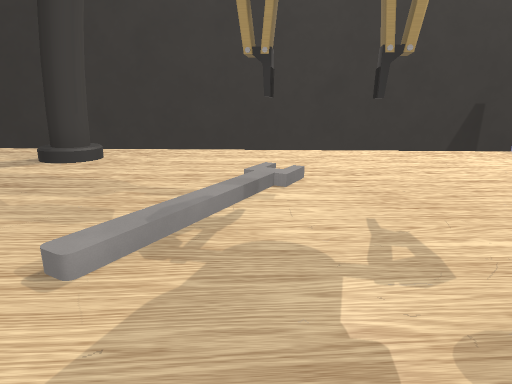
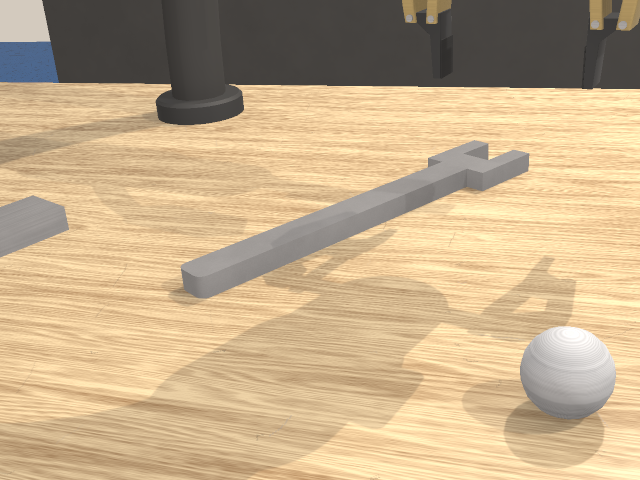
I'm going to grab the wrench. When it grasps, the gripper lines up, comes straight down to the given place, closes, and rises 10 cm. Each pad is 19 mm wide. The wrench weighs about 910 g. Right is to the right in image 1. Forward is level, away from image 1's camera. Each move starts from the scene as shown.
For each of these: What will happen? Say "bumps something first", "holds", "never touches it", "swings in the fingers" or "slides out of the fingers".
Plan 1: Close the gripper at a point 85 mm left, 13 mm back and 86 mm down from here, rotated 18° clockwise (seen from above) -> holds
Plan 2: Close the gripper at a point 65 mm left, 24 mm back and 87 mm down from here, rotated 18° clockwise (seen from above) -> holds
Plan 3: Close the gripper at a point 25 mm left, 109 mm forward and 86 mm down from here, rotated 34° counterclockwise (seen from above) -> bumps something first
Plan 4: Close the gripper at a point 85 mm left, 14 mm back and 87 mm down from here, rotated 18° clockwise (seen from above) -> holds
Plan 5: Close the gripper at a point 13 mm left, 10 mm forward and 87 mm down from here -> bumps something first
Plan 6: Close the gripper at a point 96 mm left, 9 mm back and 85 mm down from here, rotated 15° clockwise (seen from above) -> holds
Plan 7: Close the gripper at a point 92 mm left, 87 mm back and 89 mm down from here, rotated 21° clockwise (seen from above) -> swings in the fingers
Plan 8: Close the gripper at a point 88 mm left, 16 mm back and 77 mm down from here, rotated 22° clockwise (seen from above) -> never touches it
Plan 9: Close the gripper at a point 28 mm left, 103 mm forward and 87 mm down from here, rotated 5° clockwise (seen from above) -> swings in the fingers
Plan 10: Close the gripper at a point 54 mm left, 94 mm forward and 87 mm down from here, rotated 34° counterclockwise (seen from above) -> swings in the fingers
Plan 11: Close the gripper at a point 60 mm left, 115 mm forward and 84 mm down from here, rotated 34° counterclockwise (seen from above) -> slides out of the fingers
